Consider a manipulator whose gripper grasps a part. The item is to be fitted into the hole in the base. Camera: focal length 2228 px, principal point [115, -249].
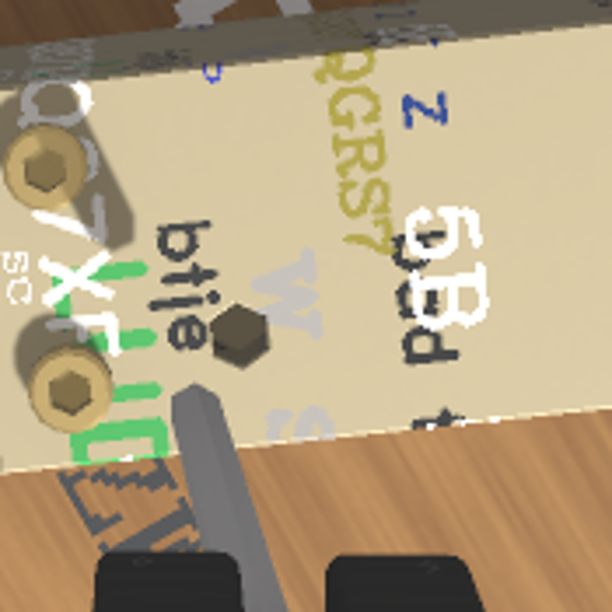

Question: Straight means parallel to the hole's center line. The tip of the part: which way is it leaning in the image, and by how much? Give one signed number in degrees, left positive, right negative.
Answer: 4°
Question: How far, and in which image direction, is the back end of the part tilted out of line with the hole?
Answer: 4° to the right
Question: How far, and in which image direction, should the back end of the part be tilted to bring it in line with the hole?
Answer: 4° to the left
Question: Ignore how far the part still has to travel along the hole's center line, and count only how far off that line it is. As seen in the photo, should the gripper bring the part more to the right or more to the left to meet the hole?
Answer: It should bring it more to the right.
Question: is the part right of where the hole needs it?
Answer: no
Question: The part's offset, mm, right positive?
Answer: -3.3 mm
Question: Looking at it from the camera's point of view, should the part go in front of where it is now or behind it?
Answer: front
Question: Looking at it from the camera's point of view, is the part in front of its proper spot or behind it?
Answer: behind
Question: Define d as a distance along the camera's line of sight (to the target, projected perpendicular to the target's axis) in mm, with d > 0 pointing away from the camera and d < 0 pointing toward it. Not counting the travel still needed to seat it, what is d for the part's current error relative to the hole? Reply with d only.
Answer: 2.4
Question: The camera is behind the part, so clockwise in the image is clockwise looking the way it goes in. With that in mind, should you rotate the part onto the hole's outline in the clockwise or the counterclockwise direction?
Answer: Rotate it in the counterclockwise direction.
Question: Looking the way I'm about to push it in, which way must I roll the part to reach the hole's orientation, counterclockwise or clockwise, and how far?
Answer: Counterclockwise, 7°.
